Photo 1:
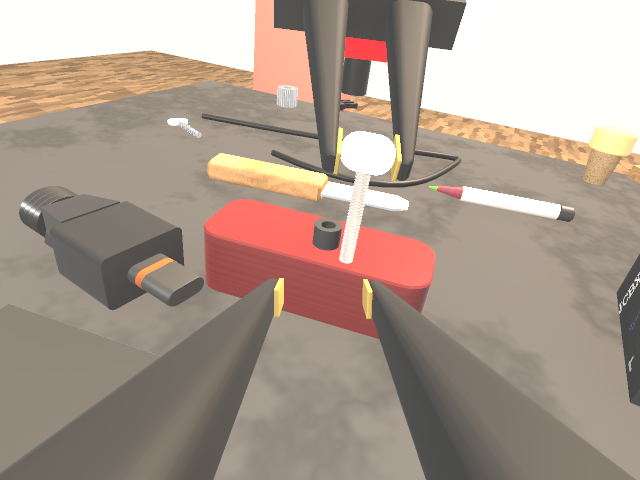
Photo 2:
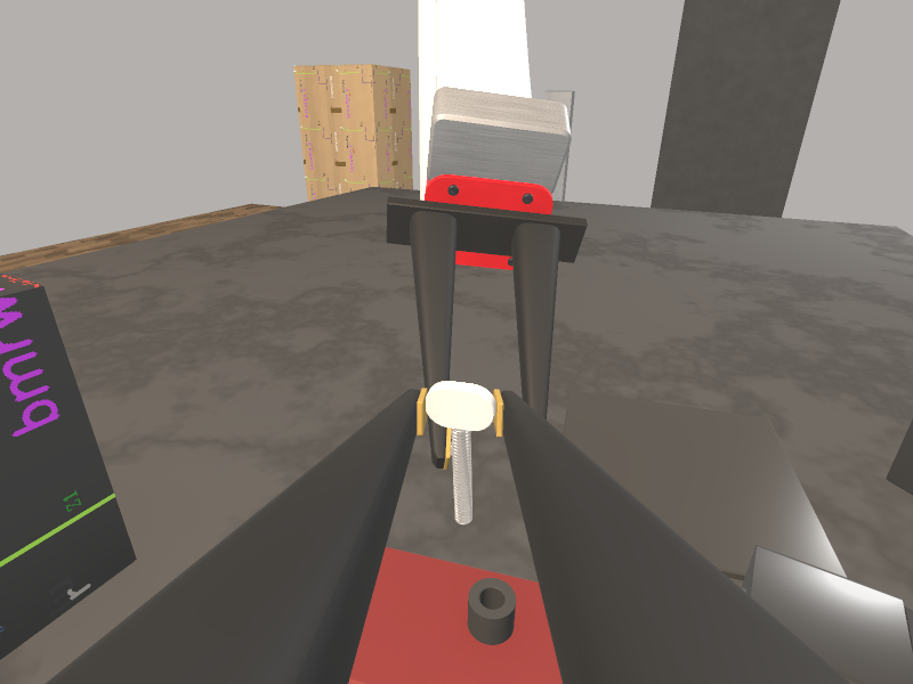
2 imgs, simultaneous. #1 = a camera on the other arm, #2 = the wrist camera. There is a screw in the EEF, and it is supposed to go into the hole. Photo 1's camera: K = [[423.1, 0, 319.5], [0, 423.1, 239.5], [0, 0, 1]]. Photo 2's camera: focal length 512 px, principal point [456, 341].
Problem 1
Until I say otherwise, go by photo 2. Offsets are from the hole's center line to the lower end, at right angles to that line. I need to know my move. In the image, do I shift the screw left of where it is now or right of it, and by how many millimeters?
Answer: Right of it, 7.9 mm
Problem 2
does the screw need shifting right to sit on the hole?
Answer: yes
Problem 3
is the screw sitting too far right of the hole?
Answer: no
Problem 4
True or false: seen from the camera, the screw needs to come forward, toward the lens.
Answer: True
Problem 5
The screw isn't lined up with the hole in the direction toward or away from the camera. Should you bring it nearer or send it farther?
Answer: Nearer
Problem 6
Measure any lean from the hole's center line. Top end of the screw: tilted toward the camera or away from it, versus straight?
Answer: Toward
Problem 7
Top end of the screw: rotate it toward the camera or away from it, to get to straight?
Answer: Away
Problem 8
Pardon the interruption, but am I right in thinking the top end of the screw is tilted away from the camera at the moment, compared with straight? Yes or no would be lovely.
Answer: No
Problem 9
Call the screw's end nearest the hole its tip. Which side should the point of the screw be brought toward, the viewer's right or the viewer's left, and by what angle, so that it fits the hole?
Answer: The viewer's left, 2°
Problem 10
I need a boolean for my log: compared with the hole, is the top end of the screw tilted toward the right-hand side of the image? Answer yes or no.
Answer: no
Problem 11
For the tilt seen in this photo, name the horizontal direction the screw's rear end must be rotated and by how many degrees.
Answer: Right, 2°
